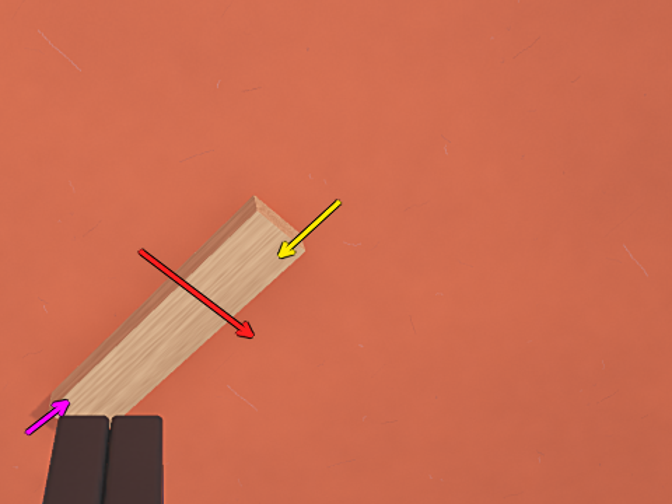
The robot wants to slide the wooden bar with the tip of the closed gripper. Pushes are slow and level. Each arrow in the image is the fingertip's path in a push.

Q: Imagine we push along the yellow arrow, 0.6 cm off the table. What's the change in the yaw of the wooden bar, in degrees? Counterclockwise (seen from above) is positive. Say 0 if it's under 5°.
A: 0
